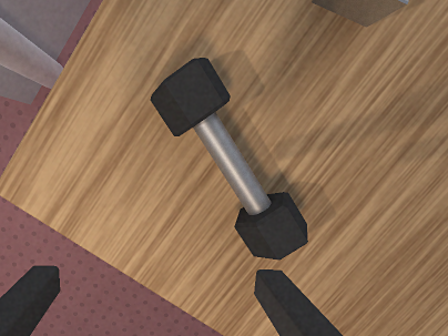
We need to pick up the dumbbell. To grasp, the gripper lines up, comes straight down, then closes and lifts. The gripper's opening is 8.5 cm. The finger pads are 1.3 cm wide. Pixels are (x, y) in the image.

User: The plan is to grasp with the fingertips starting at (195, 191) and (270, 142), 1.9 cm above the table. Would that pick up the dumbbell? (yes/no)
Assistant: yes
